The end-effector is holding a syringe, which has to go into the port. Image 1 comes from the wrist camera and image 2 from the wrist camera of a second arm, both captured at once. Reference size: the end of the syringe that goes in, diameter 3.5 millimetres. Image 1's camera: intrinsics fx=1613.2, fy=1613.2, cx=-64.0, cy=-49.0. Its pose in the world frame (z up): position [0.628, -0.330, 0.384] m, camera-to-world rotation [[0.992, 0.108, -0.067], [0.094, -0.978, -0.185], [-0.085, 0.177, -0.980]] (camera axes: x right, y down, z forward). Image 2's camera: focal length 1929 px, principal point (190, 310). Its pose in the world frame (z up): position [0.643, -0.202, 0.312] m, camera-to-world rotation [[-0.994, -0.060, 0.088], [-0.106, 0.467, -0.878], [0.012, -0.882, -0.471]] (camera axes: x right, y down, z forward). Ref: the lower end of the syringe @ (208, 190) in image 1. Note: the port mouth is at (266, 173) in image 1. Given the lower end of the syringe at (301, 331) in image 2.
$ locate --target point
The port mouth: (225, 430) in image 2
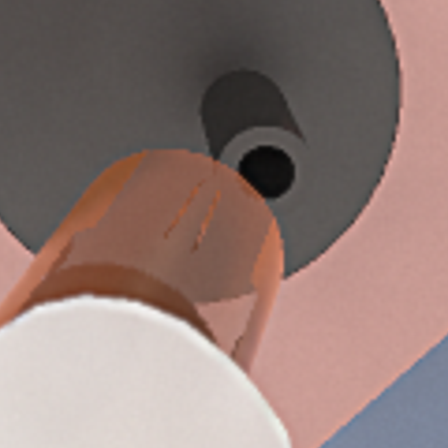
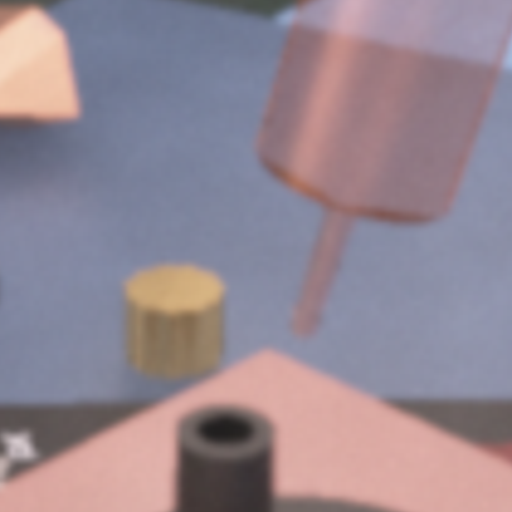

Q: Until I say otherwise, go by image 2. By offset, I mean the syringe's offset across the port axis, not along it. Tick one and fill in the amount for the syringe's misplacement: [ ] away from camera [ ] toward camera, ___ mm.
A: Toward camera, 2.0 mm
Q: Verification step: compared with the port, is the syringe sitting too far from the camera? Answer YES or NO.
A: NO
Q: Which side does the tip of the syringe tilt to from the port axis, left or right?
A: left
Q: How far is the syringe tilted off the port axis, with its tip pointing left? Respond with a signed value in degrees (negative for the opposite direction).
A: 14
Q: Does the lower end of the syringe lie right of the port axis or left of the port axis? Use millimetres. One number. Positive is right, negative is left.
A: 8.1
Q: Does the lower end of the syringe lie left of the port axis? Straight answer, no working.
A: no
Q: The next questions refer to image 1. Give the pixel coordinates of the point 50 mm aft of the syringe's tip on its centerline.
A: (103, 385)
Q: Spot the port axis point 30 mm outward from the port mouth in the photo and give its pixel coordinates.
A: (300, 265)
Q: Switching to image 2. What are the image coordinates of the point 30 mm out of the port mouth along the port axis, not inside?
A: (231, 185)
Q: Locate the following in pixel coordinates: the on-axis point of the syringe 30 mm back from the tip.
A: (385, 77)
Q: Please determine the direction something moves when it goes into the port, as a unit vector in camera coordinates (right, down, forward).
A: [-0.01, 0.88, 0.47]
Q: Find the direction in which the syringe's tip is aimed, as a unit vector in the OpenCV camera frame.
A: [-0.26, 0.86, 0.44]
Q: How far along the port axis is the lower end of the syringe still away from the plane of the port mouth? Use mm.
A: 14.0 mm
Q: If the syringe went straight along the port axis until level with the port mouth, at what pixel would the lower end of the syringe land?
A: (297, 442)
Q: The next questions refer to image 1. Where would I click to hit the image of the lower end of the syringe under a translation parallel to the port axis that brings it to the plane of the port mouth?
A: (199, 152)
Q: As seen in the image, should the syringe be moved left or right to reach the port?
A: Right
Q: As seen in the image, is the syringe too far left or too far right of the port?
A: Too far left
